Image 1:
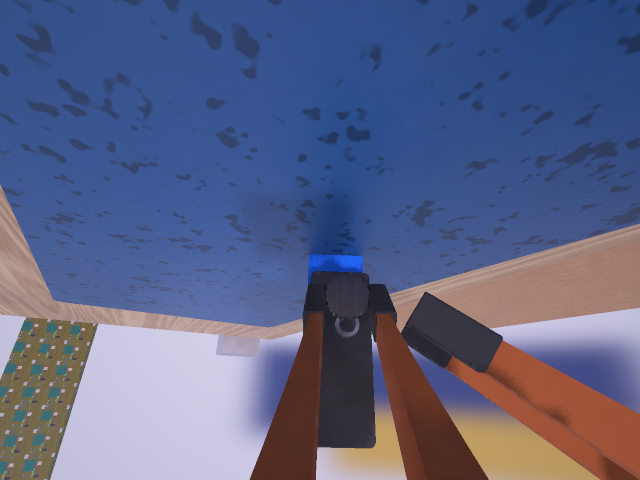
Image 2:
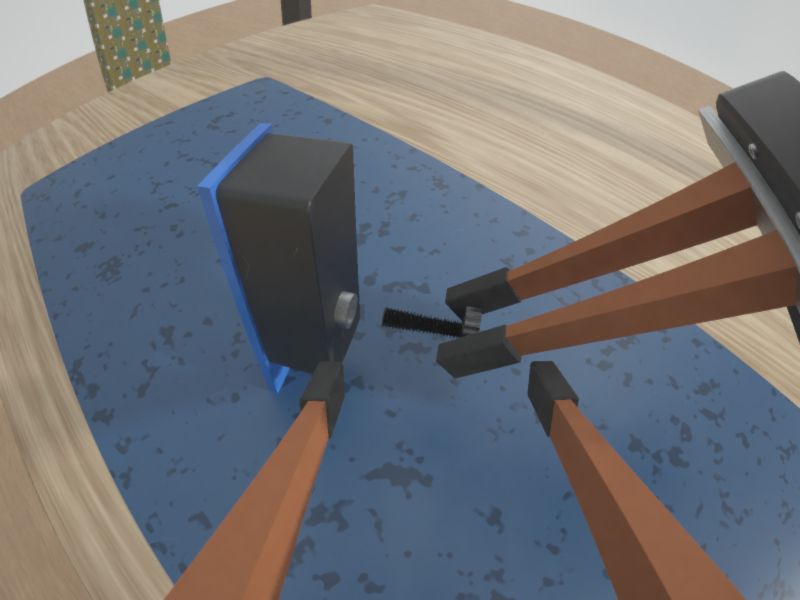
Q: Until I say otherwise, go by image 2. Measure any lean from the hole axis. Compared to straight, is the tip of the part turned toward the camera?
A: Yes
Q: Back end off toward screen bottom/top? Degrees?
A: Toward screen top, 3°
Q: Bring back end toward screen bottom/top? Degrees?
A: Toward screen bottom, 3°
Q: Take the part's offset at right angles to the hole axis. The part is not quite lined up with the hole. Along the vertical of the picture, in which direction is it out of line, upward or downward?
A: Upward
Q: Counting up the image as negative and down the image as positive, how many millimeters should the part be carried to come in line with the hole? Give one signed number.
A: +0.8 mm
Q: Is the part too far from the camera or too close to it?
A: Too far from the camera, by 5.3 mm.
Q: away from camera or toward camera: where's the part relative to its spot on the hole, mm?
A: away from camera, 5.3 mm
